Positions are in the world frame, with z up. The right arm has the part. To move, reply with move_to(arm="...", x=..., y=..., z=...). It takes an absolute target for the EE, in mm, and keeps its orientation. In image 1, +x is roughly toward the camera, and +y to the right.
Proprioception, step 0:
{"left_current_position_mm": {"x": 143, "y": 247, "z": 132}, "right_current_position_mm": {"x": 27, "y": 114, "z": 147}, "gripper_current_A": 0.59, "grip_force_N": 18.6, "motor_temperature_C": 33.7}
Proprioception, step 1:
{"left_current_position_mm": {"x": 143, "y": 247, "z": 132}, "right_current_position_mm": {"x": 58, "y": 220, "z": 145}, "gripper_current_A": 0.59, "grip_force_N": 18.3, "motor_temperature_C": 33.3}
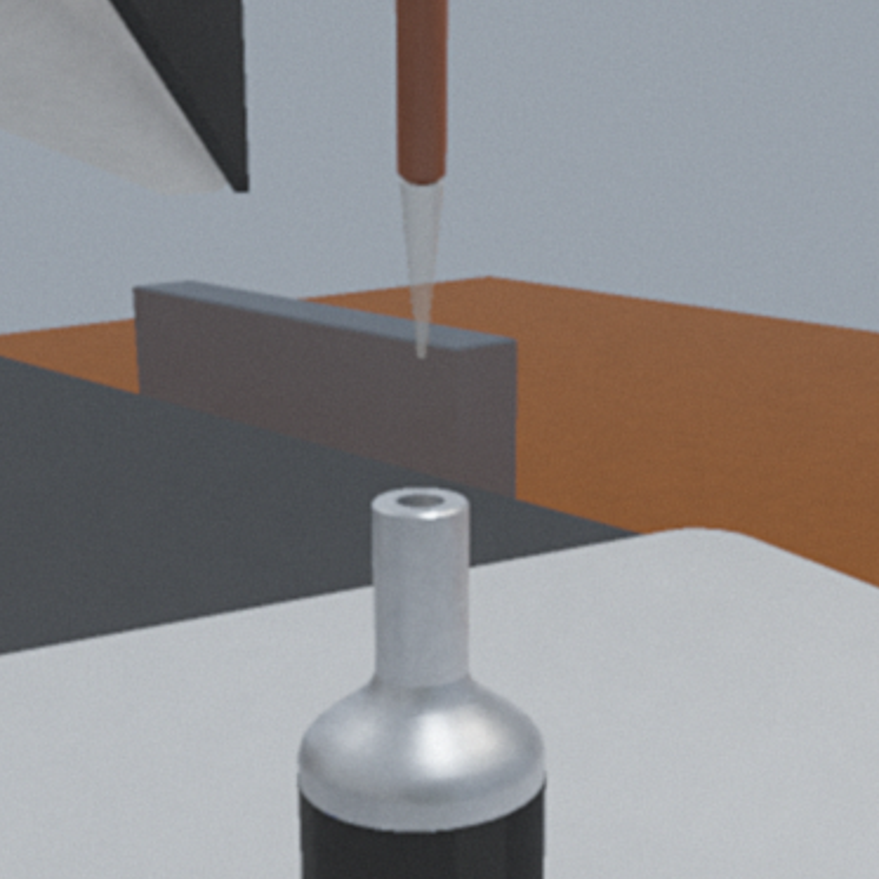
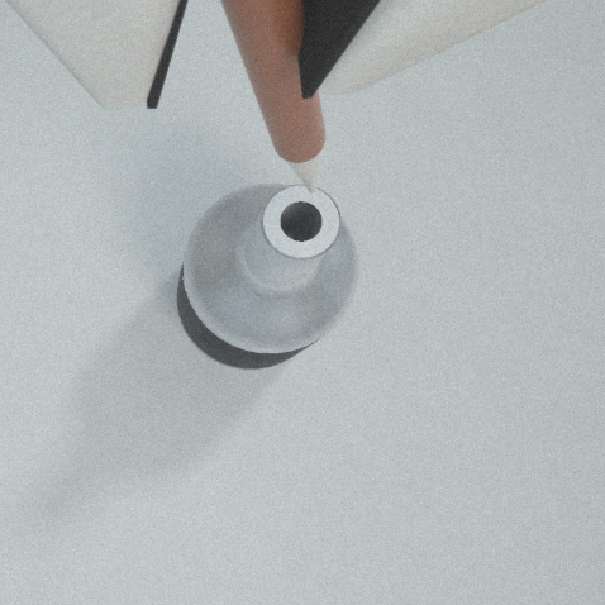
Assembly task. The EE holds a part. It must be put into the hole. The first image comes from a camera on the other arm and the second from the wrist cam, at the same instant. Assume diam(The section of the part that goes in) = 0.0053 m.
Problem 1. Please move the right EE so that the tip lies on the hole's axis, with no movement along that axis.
move_to(arm="right", x=56, y=220, z=145)
